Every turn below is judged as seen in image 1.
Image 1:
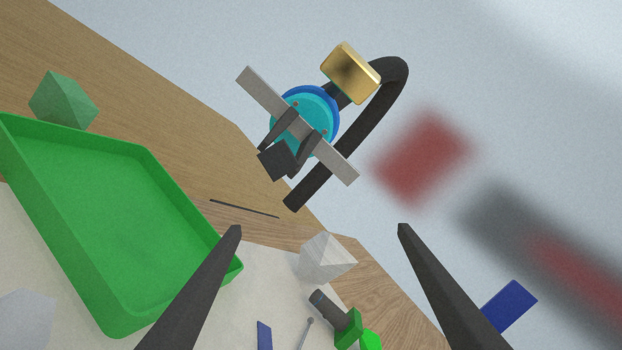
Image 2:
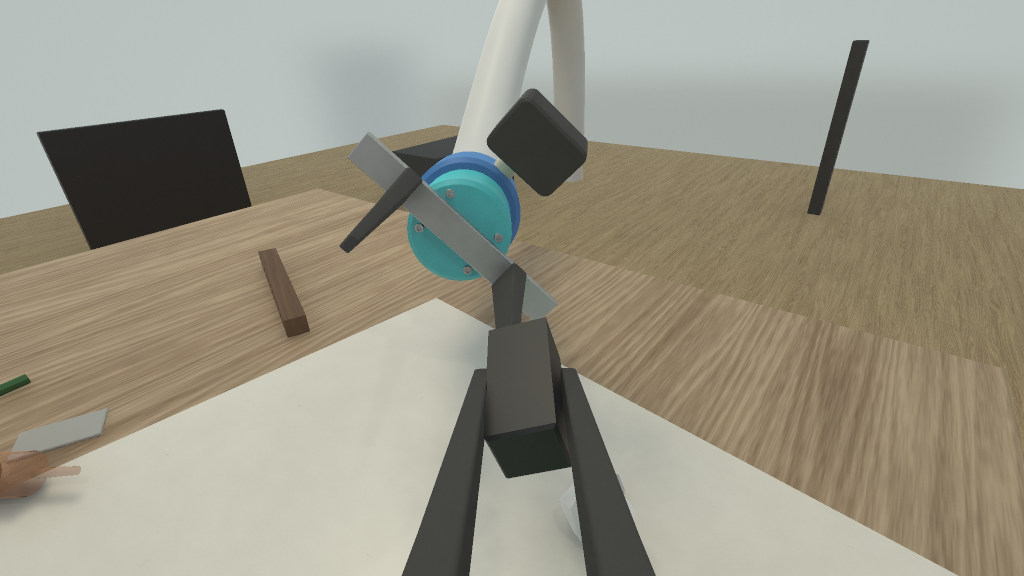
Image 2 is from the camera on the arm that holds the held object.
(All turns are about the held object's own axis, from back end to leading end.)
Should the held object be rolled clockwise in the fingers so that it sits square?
No
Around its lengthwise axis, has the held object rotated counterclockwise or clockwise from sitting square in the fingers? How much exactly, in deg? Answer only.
Clockwise, 16°
